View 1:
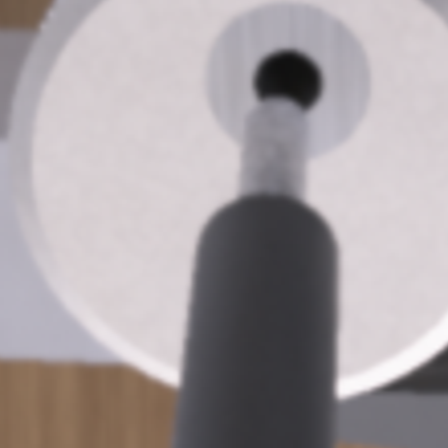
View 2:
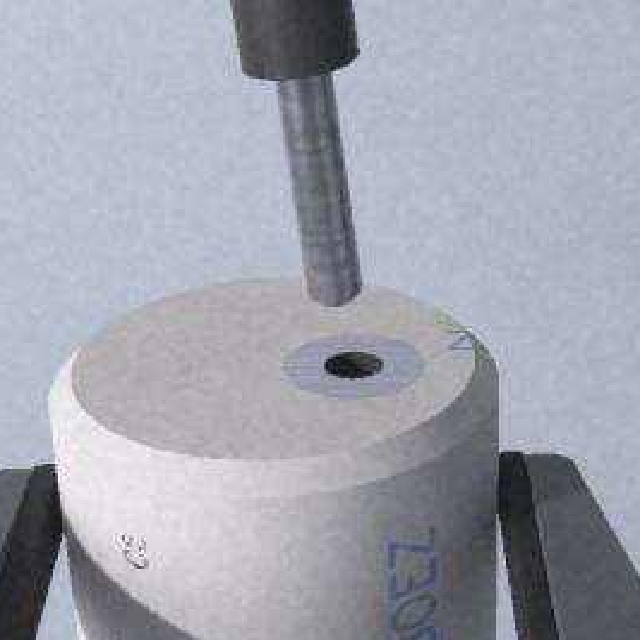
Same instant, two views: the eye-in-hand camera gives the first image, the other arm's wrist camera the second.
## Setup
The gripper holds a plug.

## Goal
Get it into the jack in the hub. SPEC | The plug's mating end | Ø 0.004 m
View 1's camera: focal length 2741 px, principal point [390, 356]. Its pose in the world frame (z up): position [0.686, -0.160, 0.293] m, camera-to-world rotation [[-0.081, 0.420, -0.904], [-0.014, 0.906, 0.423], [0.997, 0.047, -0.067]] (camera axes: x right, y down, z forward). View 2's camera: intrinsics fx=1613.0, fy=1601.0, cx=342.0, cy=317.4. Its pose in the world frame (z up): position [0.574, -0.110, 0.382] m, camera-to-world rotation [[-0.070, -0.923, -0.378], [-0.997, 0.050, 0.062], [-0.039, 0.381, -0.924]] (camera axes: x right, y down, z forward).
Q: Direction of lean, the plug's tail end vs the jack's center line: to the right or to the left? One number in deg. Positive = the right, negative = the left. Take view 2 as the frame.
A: -6
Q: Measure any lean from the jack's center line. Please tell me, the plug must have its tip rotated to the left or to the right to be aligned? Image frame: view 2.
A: To the left.
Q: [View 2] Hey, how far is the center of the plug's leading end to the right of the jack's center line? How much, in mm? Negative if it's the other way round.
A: -1.1
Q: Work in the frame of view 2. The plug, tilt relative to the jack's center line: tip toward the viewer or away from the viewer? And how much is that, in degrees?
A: away, 2°
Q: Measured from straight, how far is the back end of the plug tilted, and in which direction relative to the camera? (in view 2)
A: 2°, toward the camera
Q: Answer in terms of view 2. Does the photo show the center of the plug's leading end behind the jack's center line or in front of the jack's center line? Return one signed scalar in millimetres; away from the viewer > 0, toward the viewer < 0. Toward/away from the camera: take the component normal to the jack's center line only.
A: +0.4
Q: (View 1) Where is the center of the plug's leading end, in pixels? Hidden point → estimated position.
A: [277, 125]
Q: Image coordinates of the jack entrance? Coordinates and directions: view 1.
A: [288, 82]
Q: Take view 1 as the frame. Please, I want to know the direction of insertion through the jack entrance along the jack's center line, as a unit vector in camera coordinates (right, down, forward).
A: [0.03, -0.39, 0.92]
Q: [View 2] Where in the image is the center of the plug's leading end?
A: [336, 297]
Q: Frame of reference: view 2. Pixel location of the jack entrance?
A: [353, 365]
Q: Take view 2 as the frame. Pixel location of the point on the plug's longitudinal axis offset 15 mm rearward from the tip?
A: [306, 102]
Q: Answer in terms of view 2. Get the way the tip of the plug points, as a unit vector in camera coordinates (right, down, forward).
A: [0.13, 0.88, 0.45]
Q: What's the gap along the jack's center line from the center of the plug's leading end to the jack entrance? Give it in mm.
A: 5.3 mm
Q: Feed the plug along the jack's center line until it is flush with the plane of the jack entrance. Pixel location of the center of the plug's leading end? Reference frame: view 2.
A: [339, 363]
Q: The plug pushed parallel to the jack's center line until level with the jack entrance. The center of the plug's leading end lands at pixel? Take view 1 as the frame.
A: [282, 99]
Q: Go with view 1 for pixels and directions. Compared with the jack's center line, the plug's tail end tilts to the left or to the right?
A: right
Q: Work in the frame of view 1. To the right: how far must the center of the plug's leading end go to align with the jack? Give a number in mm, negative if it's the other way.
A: +0.1
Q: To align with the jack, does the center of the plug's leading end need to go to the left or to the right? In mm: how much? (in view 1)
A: right, 0.1 mm
